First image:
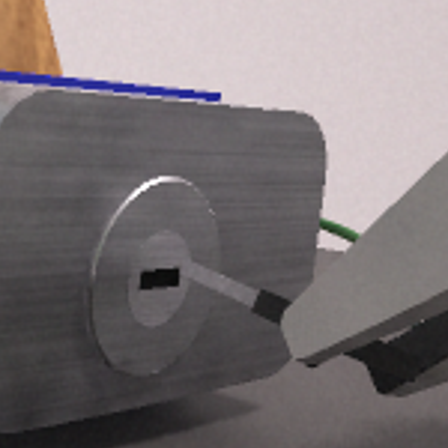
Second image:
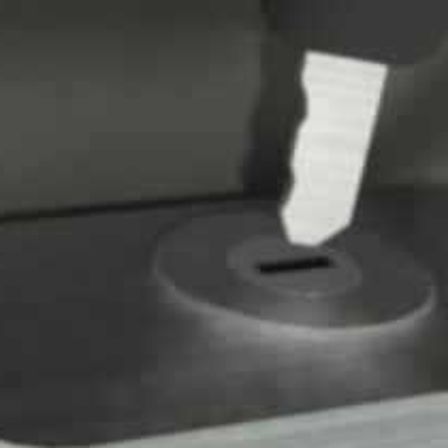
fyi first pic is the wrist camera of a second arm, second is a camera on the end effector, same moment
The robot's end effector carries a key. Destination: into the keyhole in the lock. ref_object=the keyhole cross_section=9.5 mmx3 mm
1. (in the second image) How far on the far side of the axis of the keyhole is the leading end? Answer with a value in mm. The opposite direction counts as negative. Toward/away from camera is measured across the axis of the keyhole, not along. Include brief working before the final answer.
The second image: leading end at (300, 240), keyhole at (293, 265)
The first image: leading end at (188, 268), keyhole at (160, 278)
Let g be the gap along the axis, d the offset away from the second image's camera, and s the offset to the right in the second image
s ≈ 0.3 mm
In the second image it looks 2.7 mm out along the axis: 0.91 g + 0.41 d = 2.7
In the first image it looks -2.5 mm across the axis (down is positive): 0.93 d - 0.37 s = -2.5
Solving: g = 4.1 mm, d = -2.6 mm
Final answer: -2.6

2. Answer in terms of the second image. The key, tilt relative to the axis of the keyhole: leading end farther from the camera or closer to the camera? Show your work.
If it were straight, the key would be seen about 67° from end-on
It's seen about 78° from end-on
Its tail end leans 78 - 67 = 11° farther from the camera, so its leading end points closer to the camera
Final answer: closer

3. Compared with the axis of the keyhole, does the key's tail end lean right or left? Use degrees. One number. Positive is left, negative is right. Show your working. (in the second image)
Leading end at (300, 240)
20 mm back along its center line: (343, 60)
If it were straight, that would be at (325, 64)
The difference has a component of 17.0 px right
At about 9.8 px/mm, that's 17.0 / 9.8 = 1.7 mm
Its tail end leans asin(1.7 / 20) = 5° that way, so its leading end points left
Final answer: -5

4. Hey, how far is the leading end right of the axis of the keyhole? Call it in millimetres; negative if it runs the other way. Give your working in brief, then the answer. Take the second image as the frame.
Leading end at (300, 240), keyhole at (293, 265)
Gap along the axis ≈ 4.1 mm
Pushed straight in, it lands at (295, 275)
Its miss has a component of 3.0 px right
Scale that way ≈ 9.26 px/mm
Offset = 3.0 / 9.26 = 0.3 mm
Final answer: 0.3

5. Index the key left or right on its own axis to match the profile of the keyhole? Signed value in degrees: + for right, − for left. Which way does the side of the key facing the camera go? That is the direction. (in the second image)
18

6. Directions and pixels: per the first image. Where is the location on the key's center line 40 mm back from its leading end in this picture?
(393, 360)

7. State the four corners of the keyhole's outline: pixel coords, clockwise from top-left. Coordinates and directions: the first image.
(141, 270), (180, 267), (178, 286), (138, 290)

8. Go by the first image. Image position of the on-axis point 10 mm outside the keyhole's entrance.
(212, 291)

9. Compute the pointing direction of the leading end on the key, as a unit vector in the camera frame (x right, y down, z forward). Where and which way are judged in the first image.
[-0.50, -0.17, 0.85]

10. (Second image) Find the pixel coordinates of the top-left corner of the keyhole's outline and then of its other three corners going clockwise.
(249, 263), (323, 255), (337, 266), (262, 275)

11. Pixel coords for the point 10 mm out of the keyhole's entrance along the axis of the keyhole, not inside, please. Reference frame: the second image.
(305, 181)

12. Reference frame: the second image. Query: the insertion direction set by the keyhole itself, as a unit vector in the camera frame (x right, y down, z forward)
[-0.06, 0.92, 0.38]

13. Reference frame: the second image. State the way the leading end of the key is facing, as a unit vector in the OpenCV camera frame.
[-0.18, 0.96, 0.22]

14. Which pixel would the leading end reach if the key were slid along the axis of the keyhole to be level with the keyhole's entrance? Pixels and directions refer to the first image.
(166, 263)

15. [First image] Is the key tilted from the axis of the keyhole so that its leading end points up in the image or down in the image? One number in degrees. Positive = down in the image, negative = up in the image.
-8

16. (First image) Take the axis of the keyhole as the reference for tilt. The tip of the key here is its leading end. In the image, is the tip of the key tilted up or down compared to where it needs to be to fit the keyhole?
up
